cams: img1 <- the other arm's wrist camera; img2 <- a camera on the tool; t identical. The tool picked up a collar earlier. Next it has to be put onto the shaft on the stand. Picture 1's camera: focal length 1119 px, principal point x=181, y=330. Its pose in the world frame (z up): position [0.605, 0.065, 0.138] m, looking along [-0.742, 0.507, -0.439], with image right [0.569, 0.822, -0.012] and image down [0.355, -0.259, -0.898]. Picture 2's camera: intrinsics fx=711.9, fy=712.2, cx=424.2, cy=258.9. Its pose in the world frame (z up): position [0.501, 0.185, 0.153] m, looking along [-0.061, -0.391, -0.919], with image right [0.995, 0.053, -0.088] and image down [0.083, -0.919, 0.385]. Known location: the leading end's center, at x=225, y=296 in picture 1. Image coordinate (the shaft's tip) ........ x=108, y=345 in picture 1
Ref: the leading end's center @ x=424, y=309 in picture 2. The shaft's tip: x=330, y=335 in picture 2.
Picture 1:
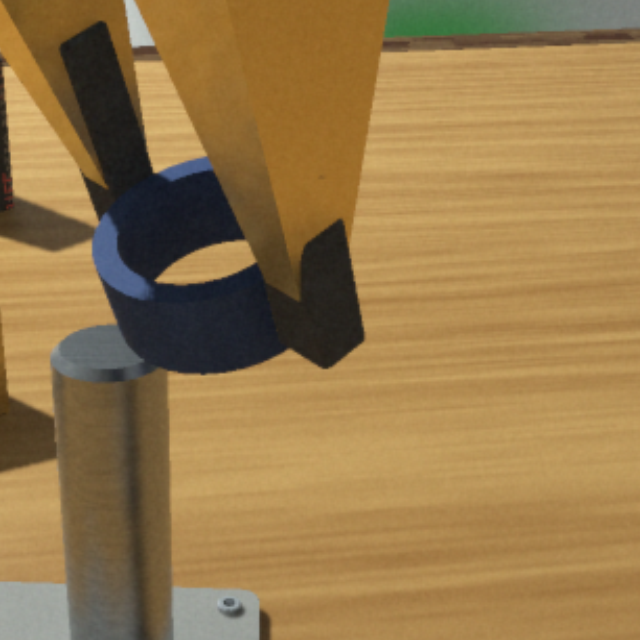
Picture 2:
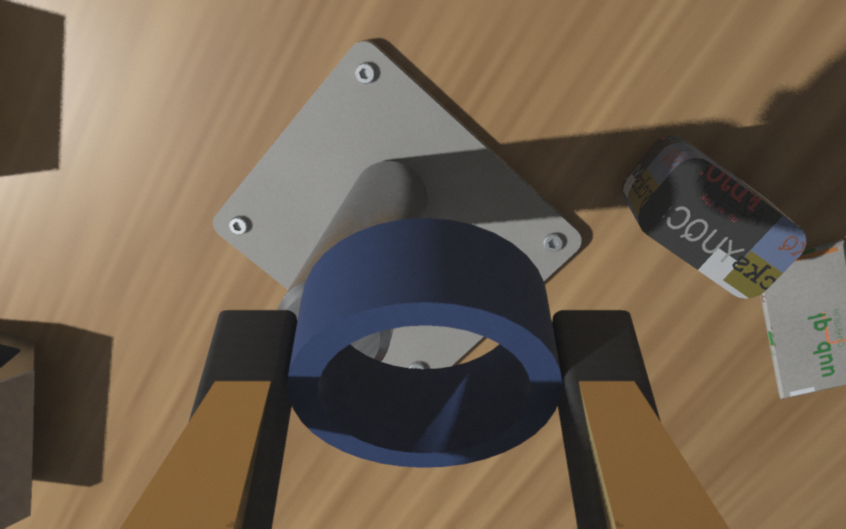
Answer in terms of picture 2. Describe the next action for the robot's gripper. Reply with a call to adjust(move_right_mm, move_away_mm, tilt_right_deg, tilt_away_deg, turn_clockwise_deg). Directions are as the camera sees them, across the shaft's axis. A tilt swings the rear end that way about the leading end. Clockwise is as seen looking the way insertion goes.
adjust(-10.6, 13.4, -11, -18, 0)
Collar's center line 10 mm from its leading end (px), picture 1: x=208, y=238
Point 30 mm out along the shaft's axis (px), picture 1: x=99, y=139
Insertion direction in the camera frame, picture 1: [0.01, 0.90, 0.44]
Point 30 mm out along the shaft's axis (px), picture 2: x=268, y=478
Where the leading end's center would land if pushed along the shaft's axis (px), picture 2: x=431, y=276
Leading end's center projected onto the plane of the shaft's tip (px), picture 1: x=224, y=362
